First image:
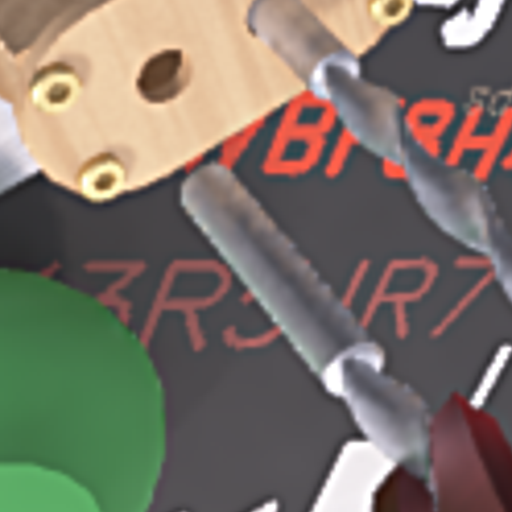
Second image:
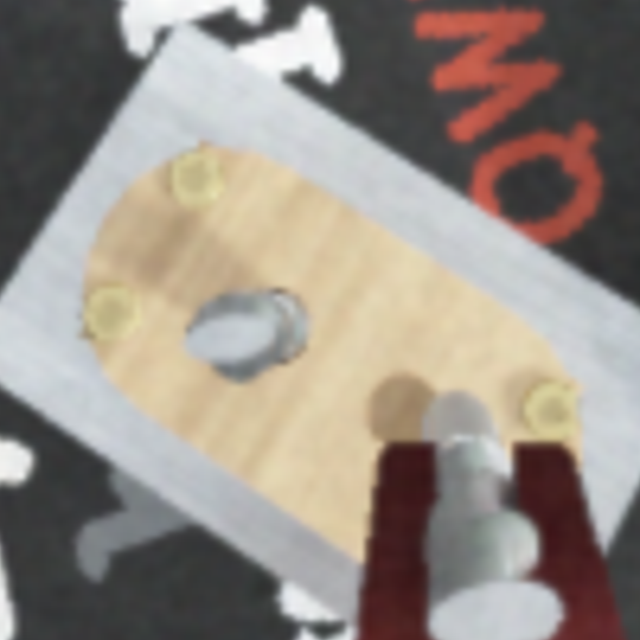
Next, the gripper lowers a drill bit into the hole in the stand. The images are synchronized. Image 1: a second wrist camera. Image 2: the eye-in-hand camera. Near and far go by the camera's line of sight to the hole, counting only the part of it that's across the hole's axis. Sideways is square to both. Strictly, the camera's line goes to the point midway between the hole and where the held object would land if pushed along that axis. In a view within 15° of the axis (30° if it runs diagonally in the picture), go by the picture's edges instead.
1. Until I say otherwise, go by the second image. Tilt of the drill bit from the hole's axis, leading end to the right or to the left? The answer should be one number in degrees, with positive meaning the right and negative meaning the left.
1

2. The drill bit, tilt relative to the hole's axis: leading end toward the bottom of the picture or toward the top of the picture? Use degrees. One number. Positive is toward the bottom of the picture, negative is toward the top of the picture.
-3

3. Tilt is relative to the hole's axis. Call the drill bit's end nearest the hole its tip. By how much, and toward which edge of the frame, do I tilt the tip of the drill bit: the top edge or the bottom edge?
3° toward the bottom edge

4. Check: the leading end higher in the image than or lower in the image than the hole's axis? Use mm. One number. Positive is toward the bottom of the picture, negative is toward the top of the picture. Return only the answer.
0.3

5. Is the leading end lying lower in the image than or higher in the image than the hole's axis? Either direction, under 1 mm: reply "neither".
neither

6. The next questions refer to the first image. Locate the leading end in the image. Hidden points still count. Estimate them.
[204, 185]

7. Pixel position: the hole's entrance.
[165, 76]

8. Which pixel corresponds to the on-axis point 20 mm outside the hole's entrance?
[253, 180]

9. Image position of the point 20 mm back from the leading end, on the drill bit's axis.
[297, 298]

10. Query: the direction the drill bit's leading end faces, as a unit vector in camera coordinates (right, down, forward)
[-0.49, -0.59, 0.64]

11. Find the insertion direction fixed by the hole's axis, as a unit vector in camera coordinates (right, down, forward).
[-0.51, -0.61, 0.60]

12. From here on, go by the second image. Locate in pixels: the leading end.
[458, 427]

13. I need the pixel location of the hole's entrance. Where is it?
[403, 412]

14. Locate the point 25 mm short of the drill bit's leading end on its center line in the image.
[466, 470]

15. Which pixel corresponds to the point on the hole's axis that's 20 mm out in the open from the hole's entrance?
[407, 428]

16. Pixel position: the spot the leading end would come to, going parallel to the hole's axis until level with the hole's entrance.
[450, 415]

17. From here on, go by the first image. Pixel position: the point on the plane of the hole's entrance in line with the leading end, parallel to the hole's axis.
[141, 107]

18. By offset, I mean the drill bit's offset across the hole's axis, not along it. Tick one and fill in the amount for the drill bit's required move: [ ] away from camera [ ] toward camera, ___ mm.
Toward camera, 1.2 mm
